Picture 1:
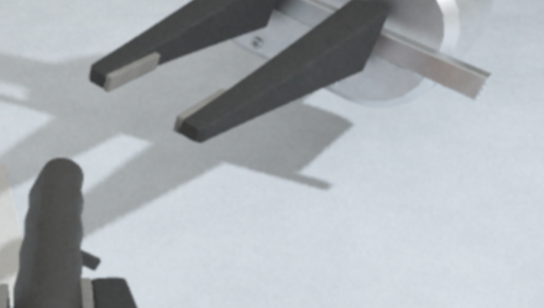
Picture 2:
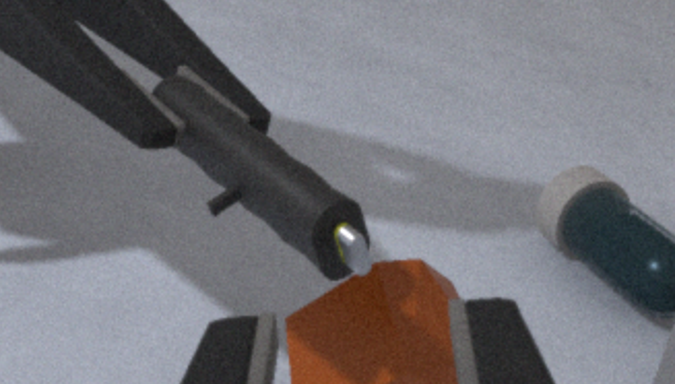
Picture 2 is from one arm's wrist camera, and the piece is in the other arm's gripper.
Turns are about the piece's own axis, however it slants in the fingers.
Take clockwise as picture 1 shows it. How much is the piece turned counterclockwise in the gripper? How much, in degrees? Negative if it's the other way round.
-31

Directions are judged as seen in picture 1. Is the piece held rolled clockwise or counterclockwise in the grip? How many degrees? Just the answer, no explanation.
clockwise, 31°
